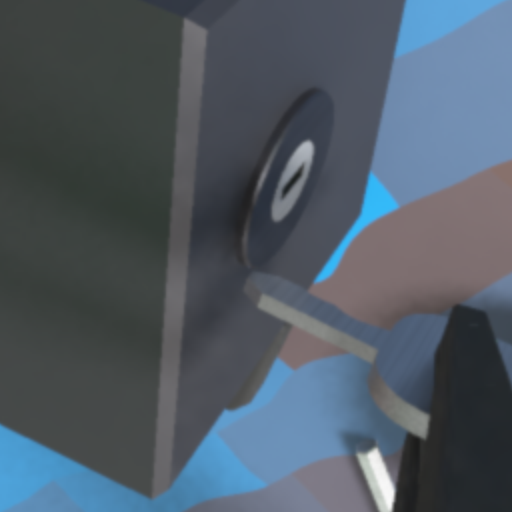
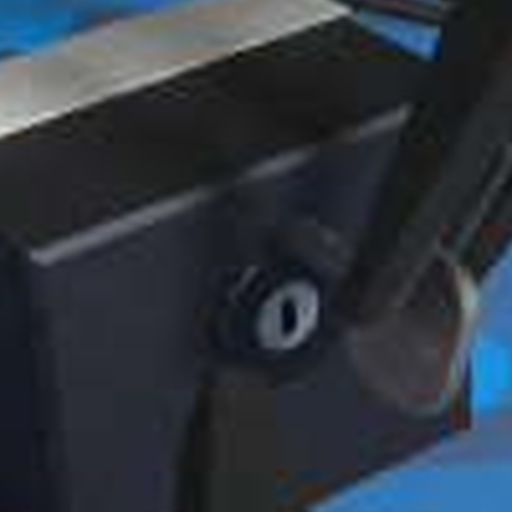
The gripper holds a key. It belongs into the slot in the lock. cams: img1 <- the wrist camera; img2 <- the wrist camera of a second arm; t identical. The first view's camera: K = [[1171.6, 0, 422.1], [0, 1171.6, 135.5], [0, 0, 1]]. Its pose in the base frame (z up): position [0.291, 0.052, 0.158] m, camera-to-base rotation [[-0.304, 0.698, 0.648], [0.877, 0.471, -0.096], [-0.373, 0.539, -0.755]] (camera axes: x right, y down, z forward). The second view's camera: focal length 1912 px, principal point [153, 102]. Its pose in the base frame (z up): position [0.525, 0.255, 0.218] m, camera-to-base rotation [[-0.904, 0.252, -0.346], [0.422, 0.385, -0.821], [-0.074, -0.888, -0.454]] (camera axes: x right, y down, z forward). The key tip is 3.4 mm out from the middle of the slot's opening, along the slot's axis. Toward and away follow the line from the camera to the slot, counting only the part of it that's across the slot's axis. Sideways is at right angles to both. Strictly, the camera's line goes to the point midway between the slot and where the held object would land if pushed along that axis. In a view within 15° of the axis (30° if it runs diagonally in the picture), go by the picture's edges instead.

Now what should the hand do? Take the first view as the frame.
Swing the key's rear end 3° to the near side, pivoting on its tip. Roll it 20° counterclockwise, as seen from its rear end. Move the key 14 mm toward the top of the picture and 12 mm to the far side. Then push it straight in.

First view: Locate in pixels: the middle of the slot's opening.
[292, 181]

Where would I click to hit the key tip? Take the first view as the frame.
[248, 280]

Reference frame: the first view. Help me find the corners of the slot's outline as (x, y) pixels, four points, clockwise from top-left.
[304, 159], [302, 174], [280, 202], [282, 187]

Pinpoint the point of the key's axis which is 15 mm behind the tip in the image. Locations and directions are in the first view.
[353, 331]

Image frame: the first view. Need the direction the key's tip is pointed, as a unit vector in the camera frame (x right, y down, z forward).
[-0.90, -0.41, 0.13]

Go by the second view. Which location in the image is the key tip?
[291, 227]

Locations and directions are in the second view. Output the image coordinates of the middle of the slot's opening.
[288, 316]

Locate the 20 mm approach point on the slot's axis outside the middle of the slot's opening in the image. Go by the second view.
[366, 372]

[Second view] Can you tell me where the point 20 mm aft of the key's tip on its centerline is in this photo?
[365, 285]

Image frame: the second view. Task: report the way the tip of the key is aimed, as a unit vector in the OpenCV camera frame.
[-0.49, -0.38, 0.79]

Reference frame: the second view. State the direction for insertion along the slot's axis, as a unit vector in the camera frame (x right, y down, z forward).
[-0.54, -0.35, 0.77]

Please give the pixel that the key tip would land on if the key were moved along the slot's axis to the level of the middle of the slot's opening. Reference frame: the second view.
[278, 219]

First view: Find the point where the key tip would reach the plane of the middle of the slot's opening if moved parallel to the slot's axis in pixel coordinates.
[224, 270]
